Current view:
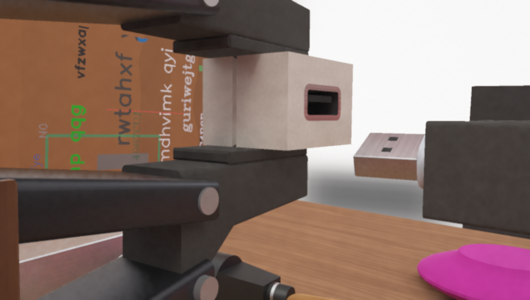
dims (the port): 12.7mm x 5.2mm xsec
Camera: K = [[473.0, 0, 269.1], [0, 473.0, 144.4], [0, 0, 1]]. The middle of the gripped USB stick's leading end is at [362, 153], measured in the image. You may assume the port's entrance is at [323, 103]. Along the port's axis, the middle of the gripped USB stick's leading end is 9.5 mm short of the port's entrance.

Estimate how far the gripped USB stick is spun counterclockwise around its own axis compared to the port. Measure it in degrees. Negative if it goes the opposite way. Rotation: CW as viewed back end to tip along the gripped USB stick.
21
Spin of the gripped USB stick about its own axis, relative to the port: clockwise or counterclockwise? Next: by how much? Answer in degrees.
21 deg counterclockwise
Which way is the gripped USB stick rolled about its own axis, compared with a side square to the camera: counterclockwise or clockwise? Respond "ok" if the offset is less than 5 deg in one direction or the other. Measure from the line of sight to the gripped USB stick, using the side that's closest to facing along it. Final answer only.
counterclockwise
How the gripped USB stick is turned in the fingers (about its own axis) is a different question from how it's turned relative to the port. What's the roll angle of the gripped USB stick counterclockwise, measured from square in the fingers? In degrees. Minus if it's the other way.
21
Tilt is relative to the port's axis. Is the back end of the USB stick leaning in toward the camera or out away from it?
away
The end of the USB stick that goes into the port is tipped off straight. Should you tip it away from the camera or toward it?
away
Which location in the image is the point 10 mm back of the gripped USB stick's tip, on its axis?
[413, 155]
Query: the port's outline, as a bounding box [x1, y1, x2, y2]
[306, 89, 338, 115]
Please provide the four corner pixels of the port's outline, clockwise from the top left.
[307, 89], [338, 92], [337, 115], [306, 115]
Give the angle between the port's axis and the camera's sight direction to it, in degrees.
59
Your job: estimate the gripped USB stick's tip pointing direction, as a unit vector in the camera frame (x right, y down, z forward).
[-0.89, -0.04, 0.46]
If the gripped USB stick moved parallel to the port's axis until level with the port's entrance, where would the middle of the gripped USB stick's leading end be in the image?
[321, 150]
